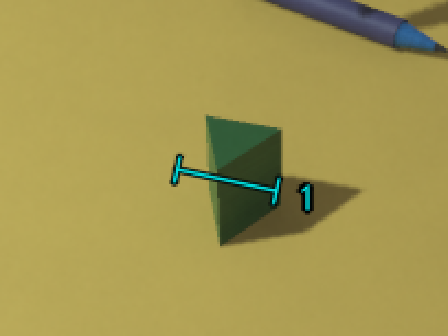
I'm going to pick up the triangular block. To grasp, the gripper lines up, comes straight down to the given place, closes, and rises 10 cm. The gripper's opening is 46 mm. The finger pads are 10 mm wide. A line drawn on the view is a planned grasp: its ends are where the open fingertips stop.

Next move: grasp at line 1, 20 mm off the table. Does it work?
Yes.
